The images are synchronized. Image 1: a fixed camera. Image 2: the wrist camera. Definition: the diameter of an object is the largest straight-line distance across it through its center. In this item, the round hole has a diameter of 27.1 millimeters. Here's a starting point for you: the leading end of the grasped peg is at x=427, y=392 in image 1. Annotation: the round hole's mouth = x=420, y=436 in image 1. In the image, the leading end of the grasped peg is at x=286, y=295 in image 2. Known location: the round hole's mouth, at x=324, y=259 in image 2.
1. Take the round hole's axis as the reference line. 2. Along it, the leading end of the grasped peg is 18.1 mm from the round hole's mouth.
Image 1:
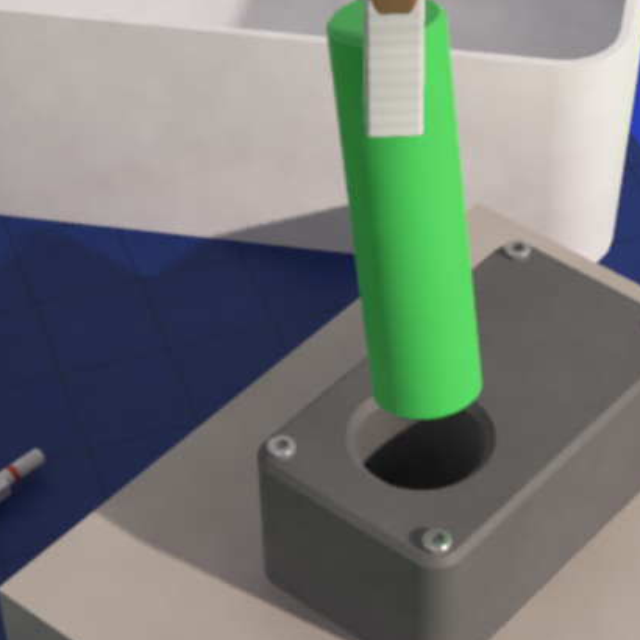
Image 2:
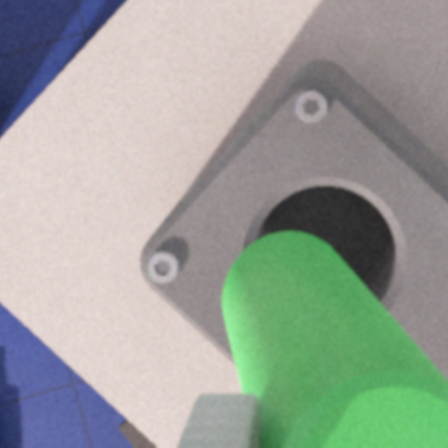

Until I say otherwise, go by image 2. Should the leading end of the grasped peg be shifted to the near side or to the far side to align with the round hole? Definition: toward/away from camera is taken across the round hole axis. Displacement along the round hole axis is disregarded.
Near side
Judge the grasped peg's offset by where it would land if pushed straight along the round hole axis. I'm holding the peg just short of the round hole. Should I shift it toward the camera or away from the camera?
I should shift it toward the camera.
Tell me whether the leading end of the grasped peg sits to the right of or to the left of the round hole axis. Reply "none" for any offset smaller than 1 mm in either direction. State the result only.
Left
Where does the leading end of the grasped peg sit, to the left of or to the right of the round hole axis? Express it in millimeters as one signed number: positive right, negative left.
-5
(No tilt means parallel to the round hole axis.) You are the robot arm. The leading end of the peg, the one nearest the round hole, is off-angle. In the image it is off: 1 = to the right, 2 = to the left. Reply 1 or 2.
2
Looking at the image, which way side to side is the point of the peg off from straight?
Left
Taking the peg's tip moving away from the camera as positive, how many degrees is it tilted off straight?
8°
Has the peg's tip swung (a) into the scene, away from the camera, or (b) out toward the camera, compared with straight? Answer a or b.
a
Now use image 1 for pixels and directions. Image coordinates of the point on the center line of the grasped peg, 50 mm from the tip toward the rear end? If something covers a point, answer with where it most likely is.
x=402, y=170
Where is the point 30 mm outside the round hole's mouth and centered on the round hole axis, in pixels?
x=422, y=329
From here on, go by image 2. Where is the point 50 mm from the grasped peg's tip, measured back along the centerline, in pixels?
x=334, y=388
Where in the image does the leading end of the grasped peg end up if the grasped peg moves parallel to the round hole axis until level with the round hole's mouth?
x=294, y=263
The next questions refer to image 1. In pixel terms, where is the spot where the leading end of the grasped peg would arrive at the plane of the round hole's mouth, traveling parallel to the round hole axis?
x=426, y=455
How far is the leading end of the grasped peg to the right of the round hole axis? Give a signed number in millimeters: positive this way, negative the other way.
1
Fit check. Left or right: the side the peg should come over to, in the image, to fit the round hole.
Left
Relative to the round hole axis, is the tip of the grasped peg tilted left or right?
Right
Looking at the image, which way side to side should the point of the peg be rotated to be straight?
Left
